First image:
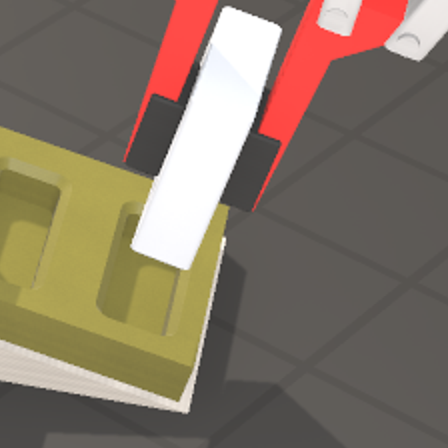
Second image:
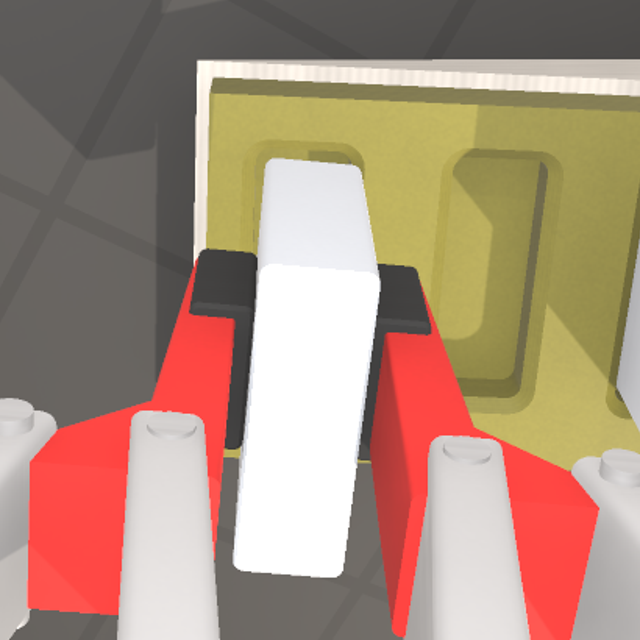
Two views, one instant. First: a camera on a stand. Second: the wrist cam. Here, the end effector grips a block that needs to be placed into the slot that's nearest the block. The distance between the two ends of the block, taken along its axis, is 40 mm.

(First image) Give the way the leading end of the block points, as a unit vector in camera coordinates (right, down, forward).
[-0.24, 0.72, 0.65]

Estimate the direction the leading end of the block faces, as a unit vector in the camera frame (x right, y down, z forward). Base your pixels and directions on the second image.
[0.00, -0.39, 0.92]

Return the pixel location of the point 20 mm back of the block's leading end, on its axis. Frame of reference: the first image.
(206, 138)

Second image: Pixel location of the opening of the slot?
(297, 279)

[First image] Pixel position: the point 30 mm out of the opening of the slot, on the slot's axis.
(193, 161)

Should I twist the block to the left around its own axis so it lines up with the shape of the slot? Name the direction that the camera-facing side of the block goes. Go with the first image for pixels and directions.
no

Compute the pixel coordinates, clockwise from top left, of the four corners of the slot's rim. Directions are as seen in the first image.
(131, 204), (192, 226), (167, 332), (103, 309)

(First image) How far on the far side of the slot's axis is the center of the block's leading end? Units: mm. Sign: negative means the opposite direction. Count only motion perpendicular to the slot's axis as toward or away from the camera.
-6

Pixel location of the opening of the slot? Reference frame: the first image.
(148, 266)

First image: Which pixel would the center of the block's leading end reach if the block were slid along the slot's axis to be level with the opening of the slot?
(145, 282)

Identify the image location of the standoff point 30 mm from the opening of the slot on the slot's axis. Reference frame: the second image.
(299, 361)

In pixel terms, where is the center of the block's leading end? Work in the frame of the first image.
(175, 210)

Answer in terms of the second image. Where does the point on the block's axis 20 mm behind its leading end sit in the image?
(301, 355)

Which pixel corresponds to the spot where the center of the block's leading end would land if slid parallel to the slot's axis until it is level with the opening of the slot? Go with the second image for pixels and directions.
(298, 243)

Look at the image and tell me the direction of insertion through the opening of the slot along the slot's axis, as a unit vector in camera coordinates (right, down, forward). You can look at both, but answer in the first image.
[-0.24, 0.72, 0.65]

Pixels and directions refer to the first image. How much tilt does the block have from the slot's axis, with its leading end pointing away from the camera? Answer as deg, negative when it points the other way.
0.0

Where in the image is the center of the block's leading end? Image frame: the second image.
(300, 294)

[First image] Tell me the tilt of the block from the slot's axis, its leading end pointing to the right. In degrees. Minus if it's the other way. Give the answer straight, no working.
0.0

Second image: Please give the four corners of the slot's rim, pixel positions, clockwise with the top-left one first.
(255, 151), (352, 155), (336, 396), (247, 393)

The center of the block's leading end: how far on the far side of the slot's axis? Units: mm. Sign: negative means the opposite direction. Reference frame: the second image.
-6

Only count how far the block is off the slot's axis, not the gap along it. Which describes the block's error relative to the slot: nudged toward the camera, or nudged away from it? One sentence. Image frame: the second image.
It's nudged toward the camera.
